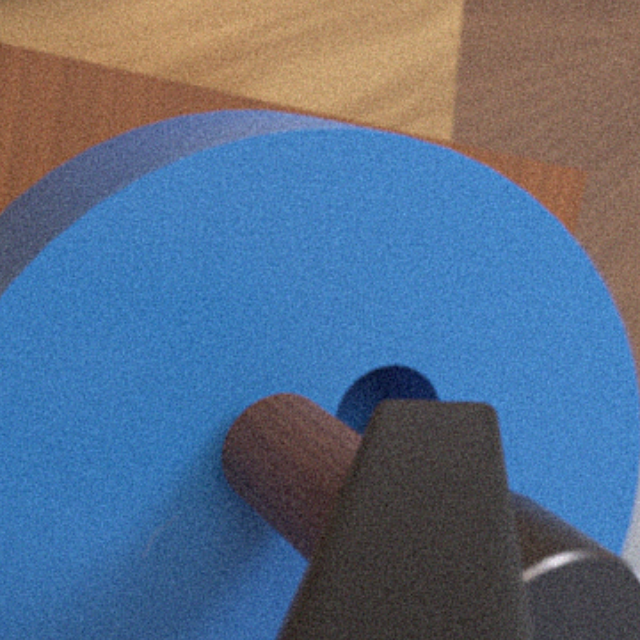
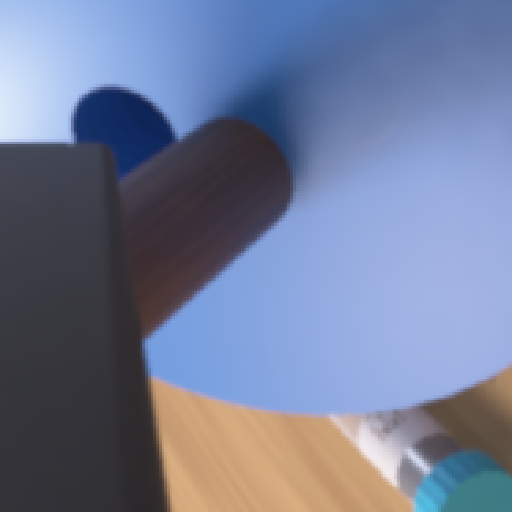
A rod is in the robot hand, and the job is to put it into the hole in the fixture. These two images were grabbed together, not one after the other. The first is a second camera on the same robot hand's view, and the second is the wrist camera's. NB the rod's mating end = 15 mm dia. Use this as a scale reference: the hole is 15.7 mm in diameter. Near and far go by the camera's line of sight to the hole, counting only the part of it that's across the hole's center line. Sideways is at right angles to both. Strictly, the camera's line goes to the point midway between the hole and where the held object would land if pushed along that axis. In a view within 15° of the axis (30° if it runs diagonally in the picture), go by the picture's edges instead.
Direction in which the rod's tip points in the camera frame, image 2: [0.58, -0.37, 0.73]
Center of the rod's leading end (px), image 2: x=237, y=174
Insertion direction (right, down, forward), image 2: [0.48, -0.47, 0.74]

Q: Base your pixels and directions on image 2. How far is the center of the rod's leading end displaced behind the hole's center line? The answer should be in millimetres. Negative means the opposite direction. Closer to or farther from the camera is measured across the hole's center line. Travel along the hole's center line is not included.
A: -9

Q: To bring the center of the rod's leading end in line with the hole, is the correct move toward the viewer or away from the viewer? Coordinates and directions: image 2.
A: Away
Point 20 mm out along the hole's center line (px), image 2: x=43, y=223
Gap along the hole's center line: 1 mm
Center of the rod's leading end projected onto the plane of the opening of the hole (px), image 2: x=241, y=169
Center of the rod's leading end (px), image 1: x=277, y=448
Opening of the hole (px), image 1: x=388, y=421
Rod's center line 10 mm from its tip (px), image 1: x=313, y=478
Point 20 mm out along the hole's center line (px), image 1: x=455, y=469

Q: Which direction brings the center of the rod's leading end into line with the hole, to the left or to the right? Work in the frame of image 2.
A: Left
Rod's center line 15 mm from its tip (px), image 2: x=170, y=227
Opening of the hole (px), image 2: x=124, y=140
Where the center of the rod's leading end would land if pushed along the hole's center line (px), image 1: x=274, y=445

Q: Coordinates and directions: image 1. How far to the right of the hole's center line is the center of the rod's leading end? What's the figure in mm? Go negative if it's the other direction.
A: -16
